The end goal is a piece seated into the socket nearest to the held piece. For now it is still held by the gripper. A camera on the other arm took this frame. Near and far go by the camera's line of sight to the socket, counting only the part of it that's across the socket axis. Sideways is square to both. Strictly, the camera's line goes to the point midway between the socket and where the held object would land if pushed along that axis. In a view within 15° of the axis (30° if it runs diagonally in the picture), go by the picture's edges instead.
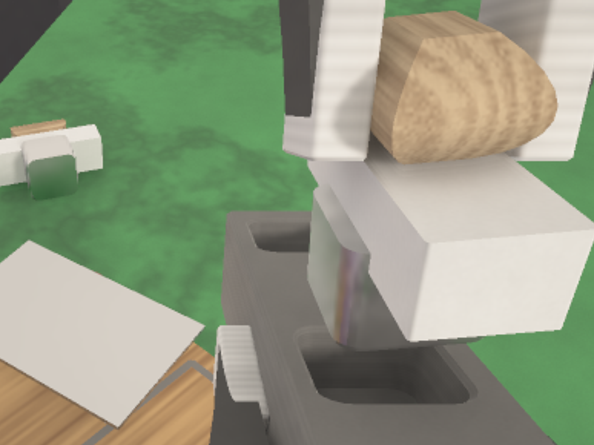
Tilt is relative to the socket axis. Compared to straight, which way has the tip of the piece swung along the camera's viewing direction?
Away from the camera

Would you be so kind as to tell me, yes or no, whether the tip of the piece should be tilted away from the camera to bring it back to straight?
No

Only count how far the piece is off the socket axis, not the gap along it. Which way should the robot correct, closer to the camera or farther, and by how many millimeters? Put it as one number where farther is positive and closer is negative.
+2.2 mm

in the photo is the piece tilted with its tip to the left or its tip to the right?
right
